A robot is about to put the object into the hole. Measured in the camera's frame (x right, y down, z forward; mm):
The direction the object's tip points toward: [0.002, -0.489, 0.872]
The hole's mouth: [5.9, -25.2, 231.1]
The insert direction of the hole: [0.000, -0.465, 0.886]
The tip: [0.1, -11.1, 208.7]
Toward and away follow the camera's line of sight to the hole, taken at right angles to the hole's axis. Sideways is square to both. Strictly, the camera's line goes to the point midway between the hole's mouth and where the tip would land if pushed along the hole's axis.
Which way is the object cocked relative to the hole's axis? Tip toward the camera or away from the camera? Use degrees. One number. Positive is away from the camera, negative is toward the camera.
-2
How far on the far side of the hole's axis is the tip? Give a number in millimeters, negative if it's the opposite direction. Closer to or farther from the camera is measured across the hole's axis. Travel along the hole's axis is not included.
1.8
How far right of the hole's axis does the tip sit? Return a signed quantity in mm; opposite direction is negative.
-5.8
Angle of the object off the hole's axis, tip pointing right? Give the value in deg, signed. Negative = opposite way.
0
